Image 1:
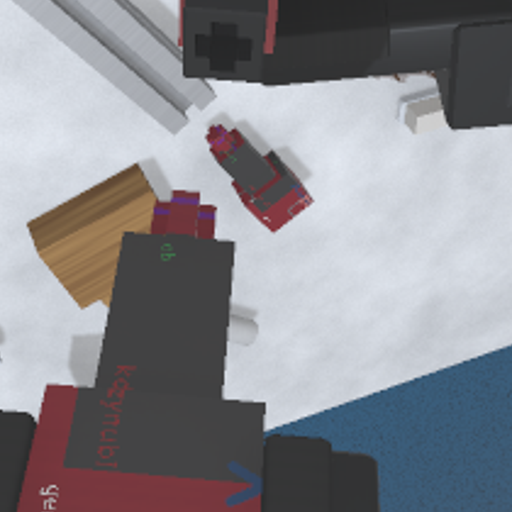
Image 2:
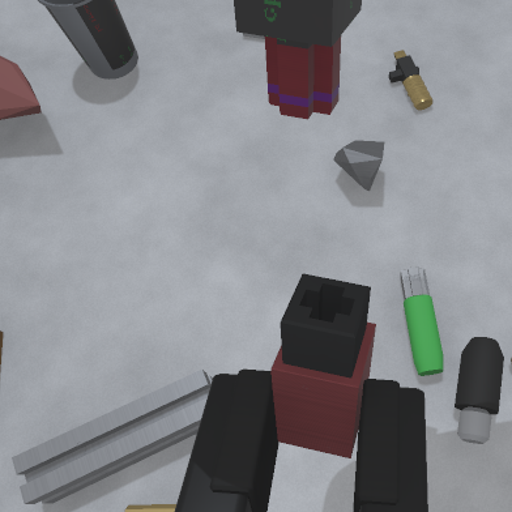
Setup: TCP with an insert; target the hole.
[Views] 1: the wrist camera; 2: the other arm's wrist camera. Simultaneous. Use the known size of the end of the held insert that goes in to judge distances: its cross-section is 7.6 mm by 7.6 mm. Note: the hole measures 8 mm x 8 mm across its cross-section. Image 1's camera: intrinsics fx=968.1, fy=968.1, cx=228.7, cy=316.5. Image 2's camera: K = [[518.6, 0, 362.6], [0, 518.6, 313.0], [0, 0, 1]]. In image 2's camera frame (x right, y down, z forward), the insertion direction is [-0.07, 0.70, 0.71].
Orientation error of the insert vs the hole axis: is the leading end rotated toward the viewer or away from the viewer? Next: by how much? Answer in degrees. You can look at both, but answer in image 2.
0.0°
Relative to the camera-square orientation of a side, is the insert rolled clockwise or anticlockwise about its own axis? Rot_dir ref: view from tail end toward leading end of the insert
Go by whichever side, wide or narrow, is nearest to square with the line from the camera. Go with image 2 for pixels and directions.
clockwise
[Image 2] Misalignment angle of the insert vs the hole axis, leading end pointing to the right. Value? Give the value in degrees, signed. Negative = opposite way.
0.0
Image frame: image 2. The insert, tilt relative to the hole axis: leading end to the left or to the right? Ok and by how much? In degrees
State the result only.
0.0°
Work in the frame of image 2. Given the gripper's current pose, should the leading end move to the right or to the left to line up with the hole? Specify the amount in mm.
right, 3.5 mm
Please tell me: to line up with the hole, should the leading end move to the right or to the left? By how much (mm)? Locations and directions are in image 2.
right, 3.5 mm
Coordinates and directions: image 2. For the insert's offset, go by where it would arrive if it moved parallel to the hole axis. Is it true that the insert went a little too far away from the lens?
Yes
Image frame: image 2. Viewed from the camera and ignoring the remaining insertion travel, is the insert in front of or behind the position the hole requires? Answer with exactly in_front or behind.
behind
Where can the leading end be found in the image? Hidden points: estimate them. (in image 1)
(185, 212)
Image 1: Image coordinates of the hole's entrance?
(223, 47)
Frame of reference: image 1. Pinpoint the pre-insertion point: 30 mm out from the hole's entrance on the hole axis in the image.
(207, 190)
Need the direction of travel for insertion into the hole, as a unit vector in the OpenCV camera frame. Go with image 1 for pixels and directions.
[0.06, -0.76, 0.65]
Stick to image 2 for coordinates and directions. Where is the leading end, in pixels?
(304, 104)
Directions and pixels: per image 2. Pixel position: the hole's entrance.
(327, 302)
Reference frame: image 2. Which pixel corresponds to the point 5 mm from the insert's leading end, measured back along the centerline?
(303, 60)
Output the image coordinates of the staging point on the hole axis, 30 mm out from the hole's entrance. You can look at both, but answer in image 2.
(333, 115)
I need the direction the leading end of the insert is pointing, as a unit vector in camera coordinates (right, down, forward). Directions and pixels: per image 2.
[-0.07, 0.70, 0.71]
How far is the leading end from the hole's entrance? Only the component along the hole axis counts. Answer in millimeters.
29.5 mm
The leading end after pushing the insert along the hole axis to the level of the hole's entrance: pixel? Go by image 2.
(305, 286)
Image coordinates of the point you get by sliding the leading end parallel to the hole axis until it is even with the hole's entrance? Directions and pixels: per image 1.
(204, 71)
